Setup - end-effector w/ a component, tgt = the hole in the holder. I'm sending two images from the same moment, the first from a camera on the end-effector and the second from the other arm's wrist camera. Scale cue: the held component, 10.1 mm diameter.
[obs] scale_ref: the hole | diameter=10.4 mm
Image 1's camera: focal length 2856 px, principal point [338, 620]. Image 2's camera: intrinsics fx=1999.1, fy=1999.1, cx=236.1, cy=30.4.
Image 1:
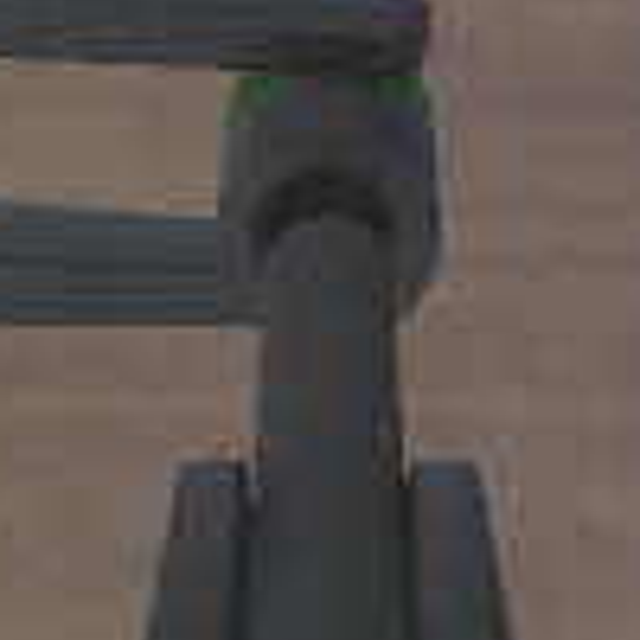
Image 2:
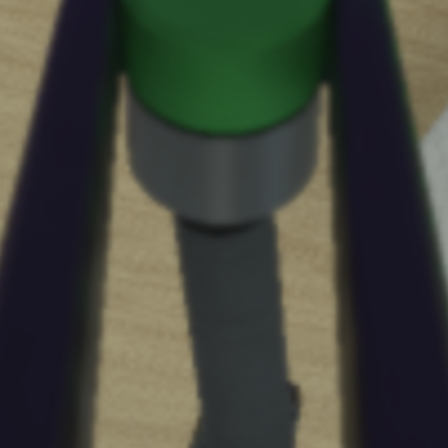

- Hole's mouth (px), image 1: [329, 237]
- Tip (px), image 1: [329, 276]
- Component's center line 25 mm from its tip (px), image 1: [329, 403]
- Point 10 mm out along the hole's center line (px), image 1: [329, 291]
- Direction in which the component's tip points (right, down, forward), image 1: [0.00, -0.46, 0.89]
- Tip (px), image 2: [221, 194]
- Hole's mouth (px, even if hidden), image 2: [222, 147]
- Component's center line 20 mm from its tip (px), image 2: [235, 314]
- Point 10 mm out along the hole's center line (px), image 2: [221, 212]
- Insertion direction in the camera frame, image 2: [0.02, -0.68, -0.73]
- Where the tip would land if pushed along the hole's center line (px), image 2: [222, 146]
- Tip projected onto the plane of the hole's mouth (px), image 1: [329, 237]
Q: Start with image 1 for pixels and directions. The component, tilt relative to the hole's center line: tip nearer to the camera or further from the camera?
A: Further
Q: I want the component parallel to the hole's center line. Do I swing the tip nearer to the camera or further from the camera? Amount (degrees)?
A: 5° nearer
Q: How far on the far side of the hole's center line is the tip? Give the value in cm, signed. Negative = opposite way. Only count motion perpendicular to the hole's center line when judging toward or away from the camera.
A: 0.00
